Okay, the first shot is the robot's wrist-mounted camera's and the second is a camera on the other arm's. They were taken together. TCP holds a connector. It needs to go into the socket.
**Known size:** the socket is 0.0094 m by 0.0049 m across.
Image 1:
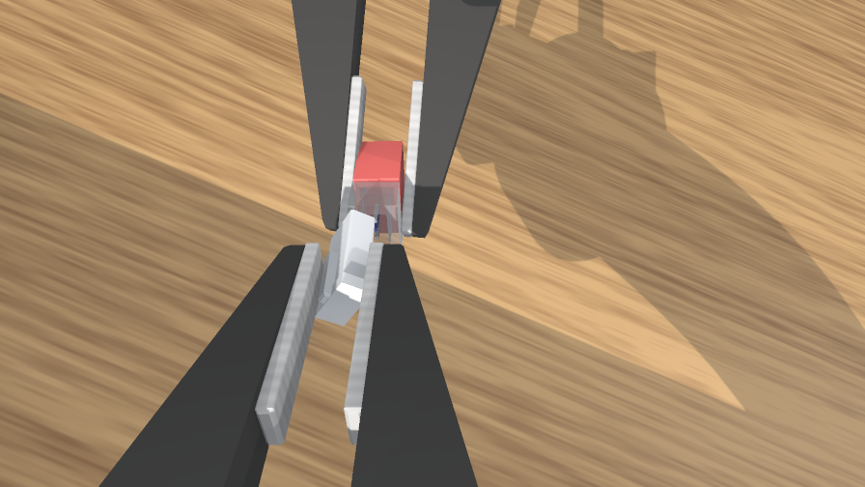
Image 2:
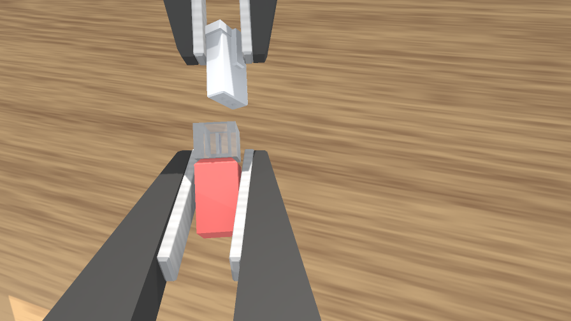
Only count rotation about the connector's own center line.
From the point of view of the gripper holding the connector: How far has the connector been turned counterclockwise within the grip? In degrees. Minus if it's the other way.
-32
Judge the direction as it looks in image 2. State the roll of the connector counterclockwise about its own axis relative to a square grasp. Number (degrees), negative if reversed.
32
